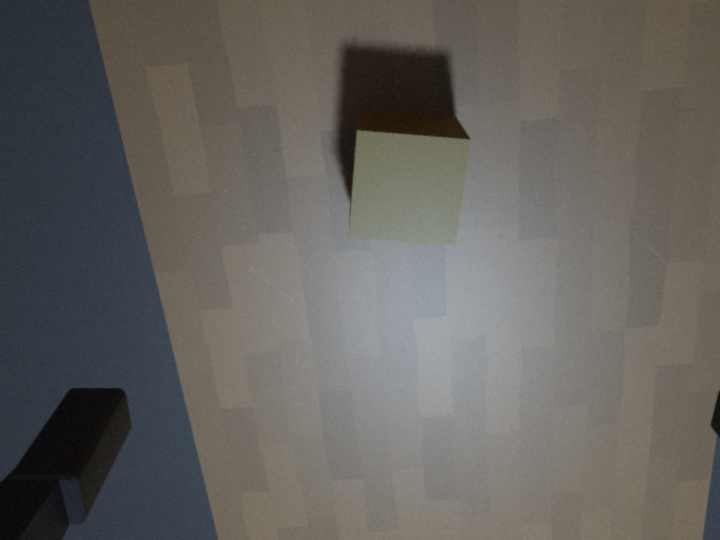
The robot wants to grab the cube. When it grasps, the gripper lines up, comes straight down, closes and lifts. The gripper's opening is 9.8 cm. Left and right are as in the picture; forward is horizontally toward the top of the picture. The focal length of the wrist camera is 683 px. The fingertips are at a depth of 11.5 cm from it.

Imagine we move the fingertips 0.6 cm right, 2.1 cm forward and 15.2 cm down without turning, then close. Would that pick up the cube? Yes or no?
No

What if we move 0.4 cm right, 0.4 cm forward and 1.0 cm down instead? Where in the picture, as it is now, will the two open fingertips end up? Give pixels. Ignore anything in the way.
(165, 358) and (711, 356)

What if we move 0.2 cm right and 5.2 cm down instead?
(205, 279) and (617, 277)

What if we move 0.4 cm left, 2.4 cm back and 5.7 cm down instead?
(194, 354) and (573, 353)
